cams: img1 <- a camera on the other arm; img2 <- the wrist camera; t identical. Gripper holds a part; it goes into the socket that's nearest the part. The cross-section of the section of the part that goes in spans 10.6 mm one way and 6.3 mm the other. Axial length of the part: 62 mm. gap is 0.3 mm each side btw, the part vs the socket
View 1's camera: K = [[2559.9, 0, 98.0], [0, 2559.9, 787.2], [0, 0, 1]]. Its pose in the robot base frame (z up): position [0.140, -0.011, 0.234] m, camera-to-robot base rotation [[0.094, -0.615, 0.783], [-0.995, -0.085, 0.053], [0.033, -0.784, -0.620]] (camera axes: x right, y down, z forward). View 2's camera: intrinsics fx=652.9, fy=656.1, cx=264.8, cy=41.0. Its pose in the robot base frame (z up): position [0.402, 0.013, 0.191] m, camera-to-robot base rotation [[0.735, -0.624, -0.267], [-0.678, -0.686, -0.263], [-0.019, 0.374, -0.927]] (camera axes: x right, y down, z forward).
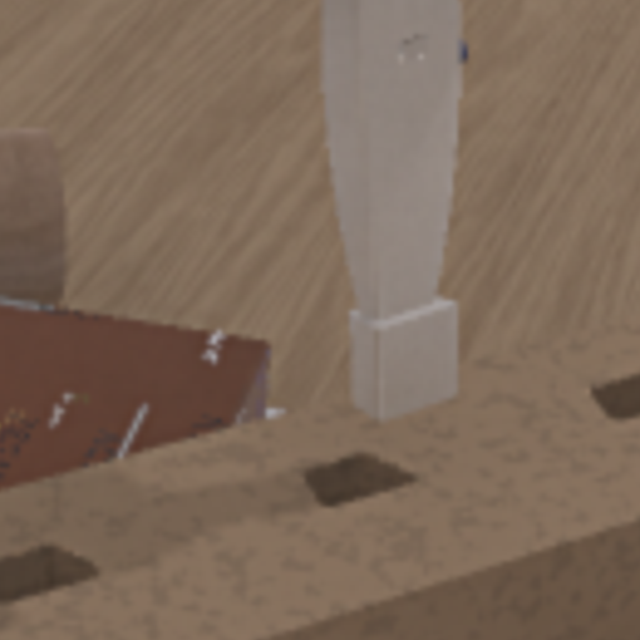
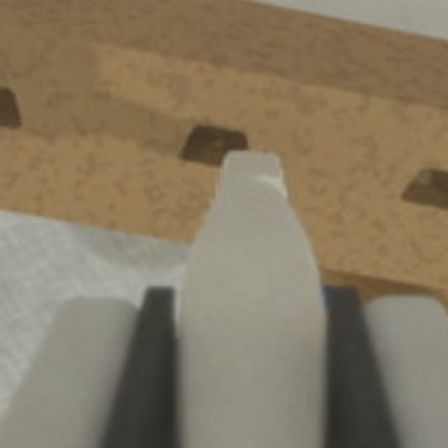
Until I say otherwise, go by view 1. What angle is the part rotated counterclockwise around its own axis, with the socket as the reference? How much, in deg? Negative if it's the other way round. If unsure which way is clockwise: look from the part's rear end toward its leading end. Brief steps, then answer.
Across its leading end, its midline runs from (362, 415) to (436, 388)
Matched to the socket, that would run from (358, 413) to (440, 390)
So it's rolled about 7° counterclockwise
So: +7

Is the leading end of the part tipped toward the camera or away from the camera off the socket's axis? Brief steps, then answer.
If it were straight, the part would be seen about 61° from end-on
It's seen about 70° from end-on
Its rear end leans 70 - 61 = 9° away from the camera, so its leading end points toward the camera
So: toward

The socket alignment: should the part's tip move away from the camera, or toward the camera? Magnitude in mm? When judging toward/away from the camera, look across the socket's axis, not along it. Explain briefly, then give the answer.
View 1: leading end at (399, 401), socket at (353, 477)
View 2: leading end at (251, 171), socket at (217, 148)
Let g be the gap along the axis, d the offset away from view 1's camera, and s the offset to the right in view 1
s ≈ 3.6 mm
In view 1 it looks 7.8 mm out along the axis: 0.86 g + 0.52 d = 7.8
In view 2 it looks 2.5 mm out along the axis: 0.52 g - 0.65 d + 0.55 s = 2.5
Solving: g = 6.4 mm, d = 4.4 mm
So: toward, 4.4 mm

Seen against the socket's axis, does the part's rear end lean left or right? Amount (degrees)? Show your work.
Leading end at (399, 401)
30 mm back along its center line: (392, 94)
If it were straight, that would be at (434, 113)
The difference has a component of 43.9 px left
At about 10.92 px/mm, that's 43.9 / 10.92 = 4.0 mm
Its rear end leans asin(4.0 / 30) = 8° that way, so its leading end points right
So: left, 8°

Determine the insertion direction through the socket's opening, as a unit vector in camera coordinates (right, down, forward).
[-0.03, 0.78, 0.62]

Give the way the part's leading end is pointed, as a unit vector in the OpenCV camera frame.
[0.08, 0.88, 0.47]

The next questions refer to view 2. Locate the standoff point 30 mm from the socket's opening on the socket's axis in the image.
(194, 287)

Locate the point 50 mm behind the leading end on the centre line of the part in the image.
(250, 430)

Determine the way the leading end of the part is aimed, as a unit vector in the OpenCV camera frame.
[-0.02, -0.18, 0.98]

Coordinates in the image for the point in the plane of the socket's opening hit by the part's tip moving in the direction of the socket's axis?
(253, 148)

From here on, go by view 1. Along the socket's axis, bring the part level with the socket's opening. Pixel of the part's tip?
(392, 458)
